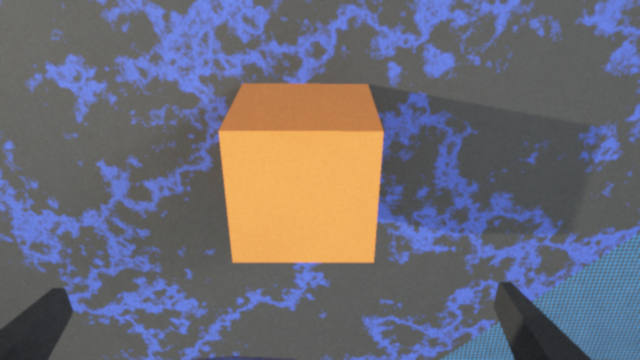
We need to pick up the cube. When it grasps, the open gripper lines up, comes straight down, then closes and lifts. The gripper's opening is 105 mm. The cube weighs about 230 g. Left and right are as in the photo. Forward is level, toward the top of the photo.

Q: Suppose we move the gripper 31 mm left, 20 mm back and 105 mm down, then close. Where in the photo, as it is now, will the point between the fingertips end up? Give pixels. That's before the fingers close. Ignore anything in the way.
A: [232, 173]

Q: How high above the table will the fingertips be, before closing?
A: 37 mm

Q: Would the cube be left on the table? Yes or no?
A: Yes

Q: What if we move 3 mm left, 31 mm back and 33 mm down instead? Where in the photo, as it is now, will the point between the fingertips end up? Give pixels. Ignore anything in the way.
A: [284, 297]

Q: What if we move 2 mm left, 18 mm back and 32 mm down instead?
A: [283, 270]
